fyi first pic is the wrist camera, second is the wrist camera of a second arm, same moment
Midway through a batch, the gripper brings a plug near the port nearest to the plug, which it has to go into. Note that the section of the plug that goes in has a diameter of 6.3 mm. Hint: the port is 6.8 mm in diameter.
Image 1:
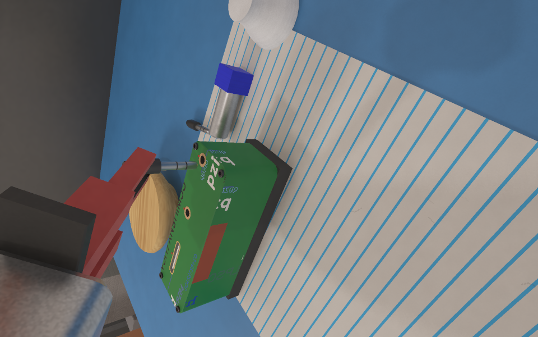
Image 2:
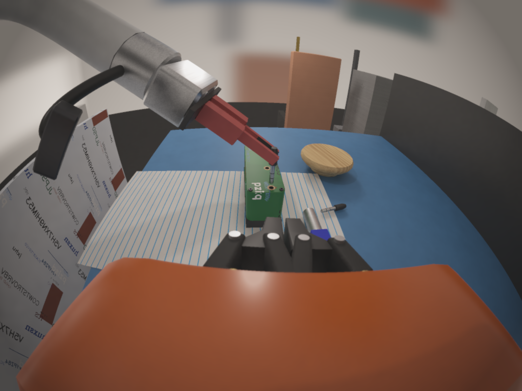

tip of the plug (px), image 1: (196,165)
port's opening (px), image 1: (202,159)
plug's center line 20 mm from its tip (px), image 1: (171,165)
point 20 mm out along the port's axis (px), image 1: (178,160)
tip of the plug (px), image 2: (271,183)
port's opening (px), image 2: (271,187)
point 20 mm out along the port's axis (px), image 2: (272,175)
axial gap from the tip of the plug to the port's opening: 4 mm
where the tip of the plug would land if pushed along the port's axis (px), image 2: (270,185)
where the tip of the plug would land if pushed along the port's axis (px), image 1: (200,165)
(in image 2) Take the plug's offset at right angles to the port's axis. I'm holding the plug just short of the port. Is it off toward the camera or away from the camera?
It's off away from the camera.
